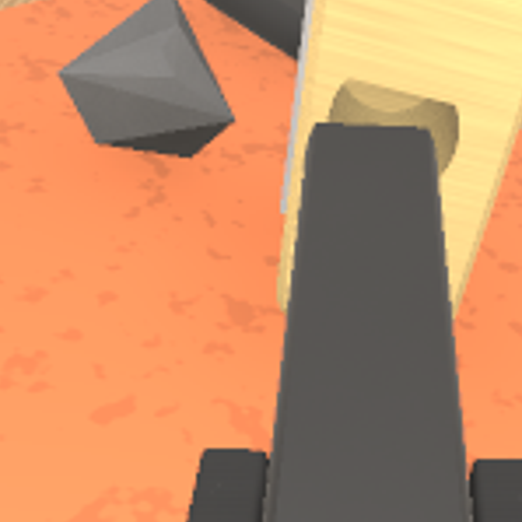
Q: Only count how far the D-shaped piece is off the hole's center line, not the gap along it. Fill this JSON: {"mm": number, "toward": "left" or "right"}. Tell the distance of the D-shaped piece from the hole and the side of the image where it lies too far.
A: {"mm": 4.1, "toward": "left"}
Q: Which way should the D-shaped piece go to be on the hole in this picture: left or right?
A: right
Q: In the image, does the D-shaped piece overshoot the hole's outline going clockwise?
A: No.
